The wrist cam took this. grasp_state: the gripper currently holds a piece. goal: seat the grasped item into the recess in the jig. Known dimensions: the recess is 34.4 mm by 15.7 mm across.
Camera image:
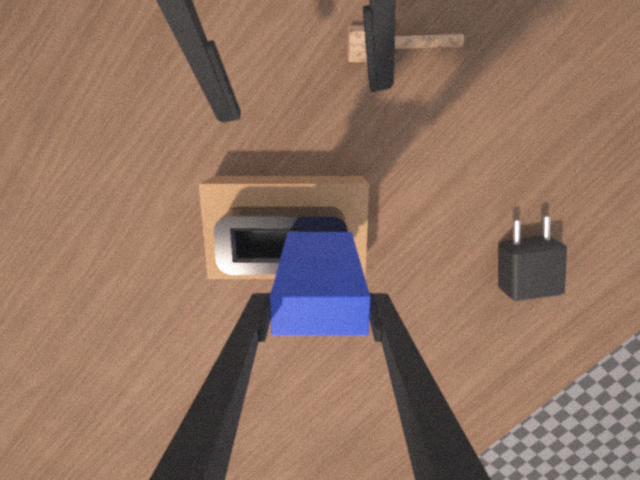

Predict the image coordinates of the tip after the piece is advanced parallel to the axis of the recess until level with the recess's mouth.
(320, 245)

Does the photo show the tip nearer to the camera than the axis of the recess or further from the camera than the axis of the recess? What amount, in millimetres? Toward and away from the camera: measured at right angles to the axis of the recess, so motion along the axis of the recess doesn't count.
nearer, 6.7 mm

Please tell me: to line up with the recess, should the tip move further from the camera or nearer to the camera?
further

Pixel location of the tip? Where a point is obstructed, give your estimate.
(319, 245)

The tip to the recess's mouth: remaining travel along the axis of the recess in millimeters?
0.2 mm

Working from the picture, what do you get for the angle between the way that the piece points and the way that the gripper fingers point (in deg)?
0°

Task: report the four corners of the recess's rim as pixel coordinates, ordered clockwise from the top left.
(233, 231), (298, 231), (299, 259), (235, 259)

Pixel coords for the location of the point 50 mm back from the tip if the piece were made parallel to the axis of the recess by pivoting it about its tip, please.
(319, 283)

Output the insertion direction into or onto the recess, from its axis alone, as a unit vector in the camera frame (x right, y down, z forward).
[0.00, -0.30, 0.95]

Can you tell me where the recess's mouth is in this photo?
(266, 245)

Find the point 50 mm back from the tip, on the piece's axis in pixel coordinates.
(319, 283)

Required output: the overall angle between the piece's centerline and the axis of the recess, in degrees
0°

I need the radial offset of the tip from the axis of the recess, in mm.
28.5 mm
